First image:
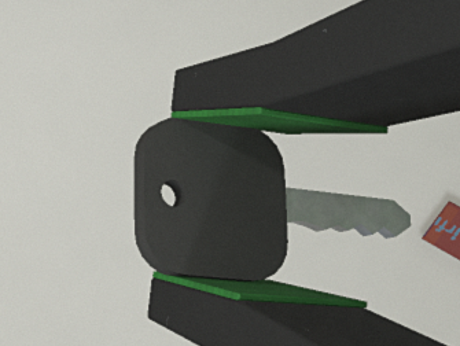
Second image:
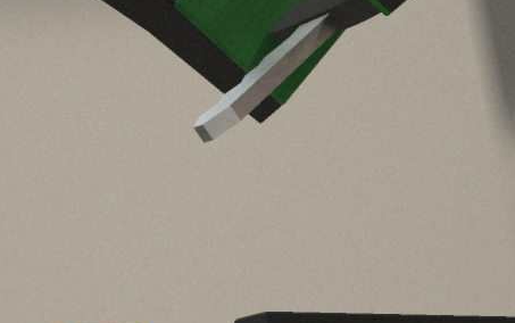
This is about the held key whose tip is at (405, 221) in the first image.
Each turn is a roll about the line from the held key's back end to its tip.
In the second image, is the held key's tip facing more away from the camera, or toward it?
Toward
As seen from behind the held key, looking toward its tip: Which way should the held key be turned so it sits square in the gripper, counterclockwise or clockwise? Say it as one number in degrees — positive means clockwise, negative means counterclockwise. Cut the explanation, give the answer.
14
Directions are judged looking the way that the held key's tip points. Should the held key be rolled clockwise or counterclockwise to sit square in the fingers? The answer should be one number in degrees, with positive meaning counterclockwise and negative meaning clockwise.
-14
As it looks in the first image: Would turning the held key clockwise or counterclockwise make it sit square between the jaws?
Clockwise
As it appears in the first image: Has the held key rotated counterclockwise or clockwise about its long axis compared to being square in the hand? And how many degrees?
14° counterclockwise
